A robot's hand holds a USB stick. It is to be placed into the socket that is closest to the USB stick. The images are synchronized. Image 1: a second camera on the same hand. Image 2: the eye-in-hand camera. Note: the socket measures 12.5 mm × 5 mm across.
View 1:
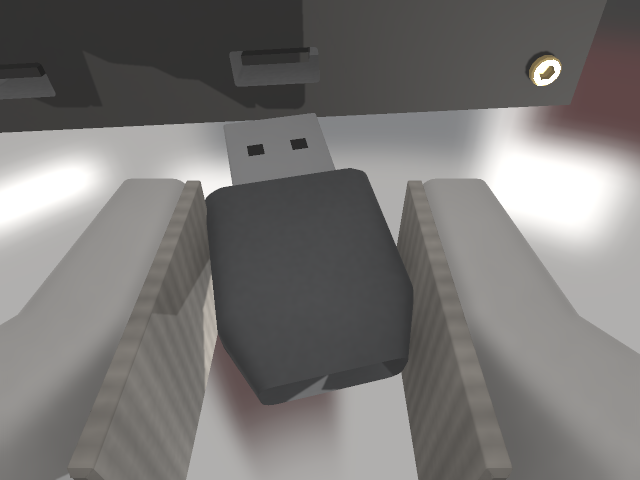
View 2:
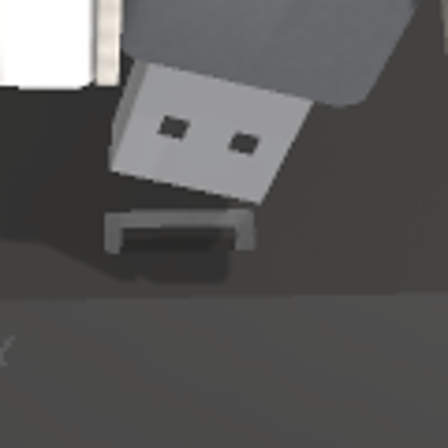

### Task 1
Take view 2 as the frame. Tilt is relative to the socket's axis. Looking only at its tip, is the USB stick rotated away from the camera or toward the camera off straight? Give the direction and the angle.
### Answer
Away from the camera, 12°
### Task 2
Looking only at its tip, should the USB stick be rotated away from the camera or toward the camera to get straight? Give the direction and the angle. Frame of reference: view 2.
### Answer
Toward the camera, 12°
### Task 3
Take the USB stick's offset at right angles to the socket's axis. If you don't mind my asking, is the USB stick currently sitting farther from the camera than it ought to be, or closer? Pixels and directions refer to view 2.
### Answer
closer
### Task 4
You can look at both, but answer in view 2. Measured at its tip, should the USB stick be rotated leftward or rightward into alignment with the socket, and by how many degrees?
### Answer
Rightward, 14°
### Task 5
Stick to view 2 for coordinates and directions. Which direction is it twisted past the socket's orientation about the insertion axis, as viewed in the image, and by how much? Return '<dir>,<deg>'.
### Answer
clockwise,3
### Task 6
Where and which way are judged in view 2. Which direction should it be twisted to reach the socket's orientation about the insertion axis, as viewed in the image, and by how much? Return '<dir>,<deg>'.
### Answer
counterclockwise,3
